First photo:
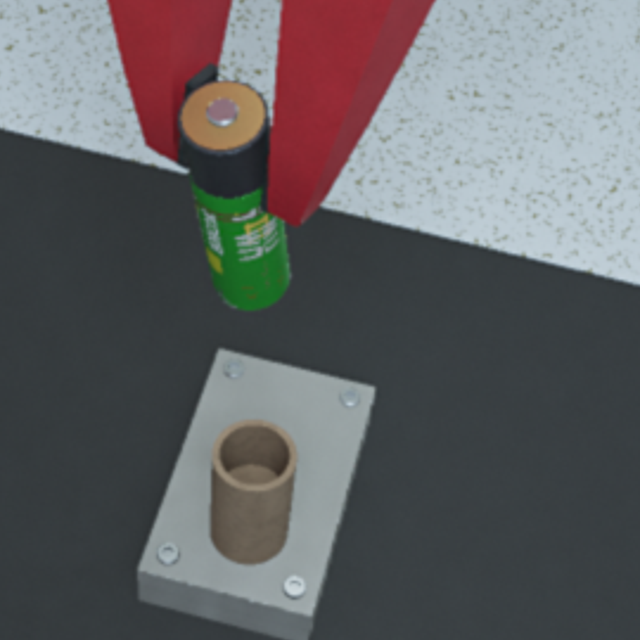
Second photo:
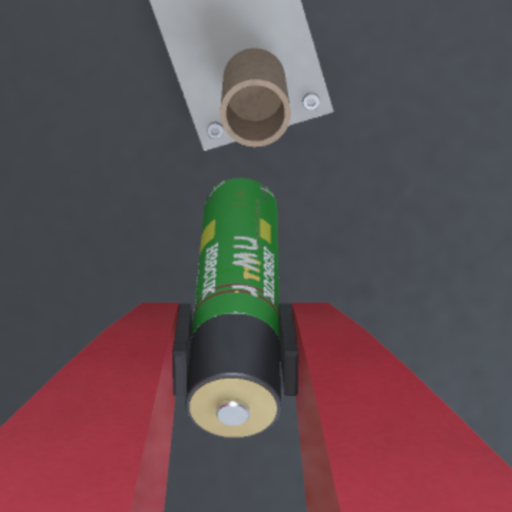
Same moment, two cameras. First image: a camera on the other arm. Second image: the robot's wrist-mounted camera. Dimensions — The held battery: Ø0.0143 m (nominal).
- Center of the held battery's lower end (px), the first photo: [251, 277]
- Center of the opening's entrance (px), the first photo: [254, 454]
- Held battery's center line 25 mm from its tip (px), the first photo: [238, 203]
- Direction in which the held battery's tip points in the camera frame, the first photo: [0.07, 0.47, 0.88]
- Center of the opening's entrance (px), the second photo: [255, 113]
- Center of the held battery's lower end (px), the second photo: [240, 206]
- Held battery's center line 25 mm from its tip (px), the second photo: [237, 293]
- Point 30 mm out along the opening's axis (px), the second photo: [256, 155]
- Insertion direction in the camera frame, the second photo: [0.01, -0.37, 0.93]
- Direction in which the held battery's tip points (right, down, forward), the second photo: [0.03, -0.56, 0.83]
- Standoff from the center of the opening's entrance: 57.3 mm
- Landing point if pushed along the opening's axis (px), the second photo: [241, 113]
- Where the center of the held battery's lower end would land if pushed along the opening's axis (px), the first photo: [240, 446]

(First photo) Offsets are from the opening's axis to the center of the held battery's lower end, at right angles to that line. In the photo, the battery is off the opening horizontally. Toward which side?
The left side

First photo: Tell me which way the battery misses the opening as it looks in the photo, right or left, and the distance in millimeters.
Left, 3.1 millimeters

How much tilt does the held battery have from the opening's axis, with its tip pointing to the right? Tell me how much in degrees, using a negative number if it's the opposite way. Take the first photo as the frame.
7

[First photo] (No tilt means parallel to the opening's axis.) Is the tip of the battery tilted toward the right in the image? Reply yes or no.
yes

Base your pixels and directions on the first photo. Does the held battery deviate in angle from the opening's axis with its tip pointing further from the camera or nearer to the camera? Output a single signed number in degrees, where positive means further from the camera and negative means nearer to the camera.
10

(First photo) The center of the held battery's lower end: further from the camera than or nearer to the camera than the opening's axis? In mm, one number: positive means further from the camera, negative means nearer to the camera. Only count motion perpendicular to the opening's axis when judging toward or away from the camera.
1.7

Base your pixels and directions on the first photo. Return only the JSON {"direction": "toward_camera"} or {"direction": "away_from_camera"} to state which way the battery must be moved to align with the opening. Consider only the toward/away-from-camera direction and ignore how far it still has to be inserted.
{"direction": "toward_camera"}

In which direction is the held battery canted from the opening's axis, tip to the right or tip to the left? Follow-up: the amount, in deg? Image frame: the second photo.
1° right
